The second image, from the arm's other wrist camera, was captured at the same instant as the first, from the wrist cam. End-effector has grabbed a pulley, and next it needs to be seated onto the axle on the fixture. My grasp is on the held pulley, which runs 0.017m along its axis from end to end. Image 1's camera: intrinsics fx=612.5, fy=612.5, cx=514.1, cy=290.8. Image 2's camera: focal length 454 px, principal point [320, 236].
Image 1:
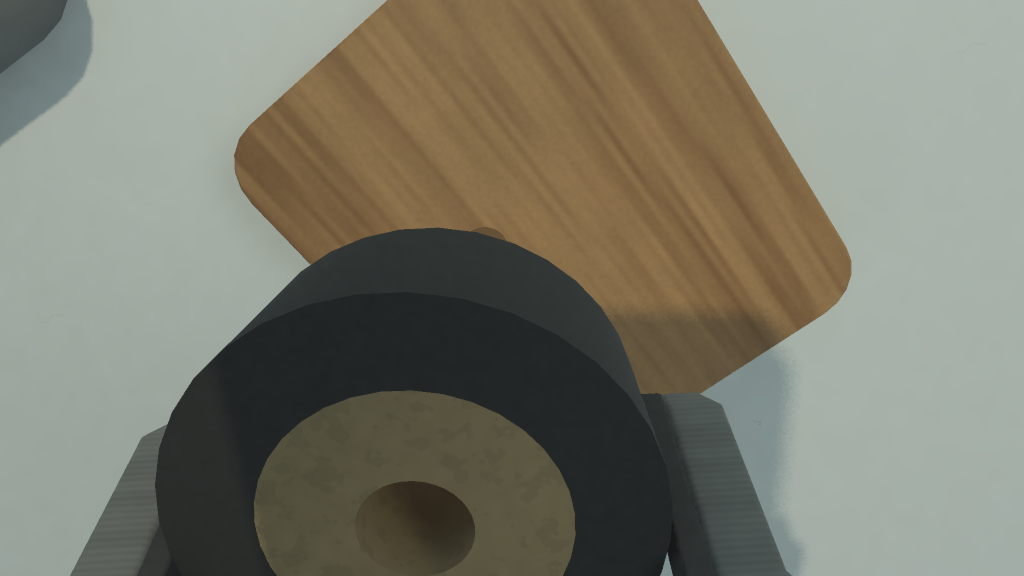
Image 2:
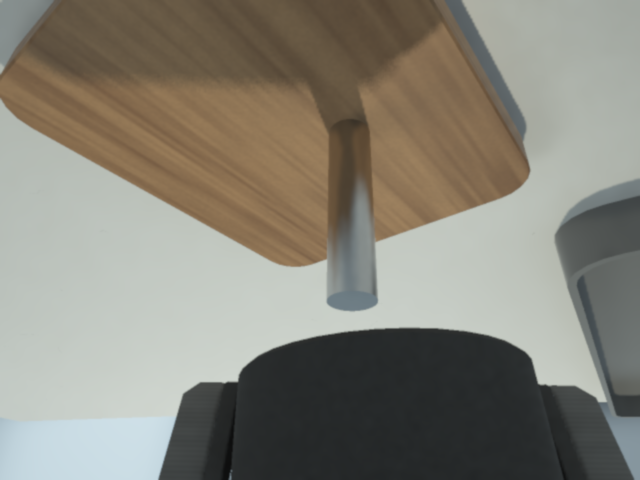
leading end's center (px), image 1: [441, 412]
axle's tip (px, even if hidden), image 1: [479, 340]
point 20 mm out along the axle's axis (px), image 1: [474, 437]
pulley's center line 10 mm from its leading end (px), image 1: [427, 474]
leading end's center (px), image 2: [380, 374]
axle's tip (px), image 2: [352, 301]
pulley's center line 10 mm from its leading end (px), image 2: [387, 452]
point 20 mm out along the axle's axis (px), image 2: [354, 437]
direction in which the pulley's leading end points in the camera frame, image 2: [-0.02, -0.85, 0.52]
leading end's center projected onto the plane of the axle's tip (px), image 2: [377, 295]
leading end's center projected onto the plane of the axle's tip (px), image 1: [449, 358]
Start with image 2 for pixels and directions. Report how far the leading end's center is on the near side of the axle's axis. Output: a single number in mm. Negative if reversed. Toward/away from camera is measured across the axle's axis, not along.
2.0
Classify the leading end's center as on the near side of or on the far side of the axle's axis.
near side
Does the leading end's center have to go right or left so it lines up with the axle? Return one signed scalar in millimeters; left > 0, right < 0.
3.9
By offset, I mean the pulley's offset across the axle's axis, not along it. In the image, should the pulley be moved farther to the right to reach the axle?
No
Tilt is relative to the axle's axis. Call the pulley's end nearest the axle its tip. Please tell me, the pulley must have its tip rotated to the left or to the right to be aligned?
To the right.
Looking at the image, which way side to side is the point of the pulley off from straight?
Left
